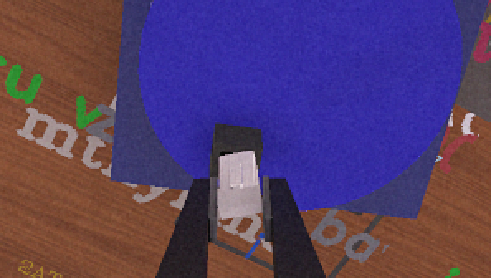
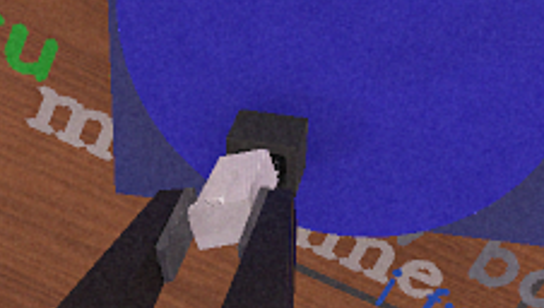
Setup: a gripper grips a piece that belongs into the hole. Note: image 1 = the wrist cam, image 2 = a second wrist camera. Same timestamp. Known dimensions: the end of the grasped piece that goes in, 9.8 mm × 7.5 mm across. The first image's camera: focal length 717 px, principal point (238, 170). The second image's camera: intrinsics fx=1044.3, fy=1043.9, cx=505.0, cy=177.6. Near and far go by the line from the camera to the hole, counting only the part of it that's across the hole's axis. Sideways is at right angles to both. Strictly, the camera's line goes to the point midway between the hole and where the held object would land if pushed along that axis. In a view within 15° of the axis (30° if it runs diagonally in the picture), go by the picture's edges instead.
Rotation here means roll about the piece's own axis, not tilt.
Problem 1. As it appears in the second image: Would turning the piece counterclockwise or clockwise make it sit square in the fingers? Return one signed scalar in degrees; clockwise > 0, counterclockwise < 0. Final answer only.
11

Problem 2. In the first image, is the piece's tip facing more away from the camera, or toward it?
away
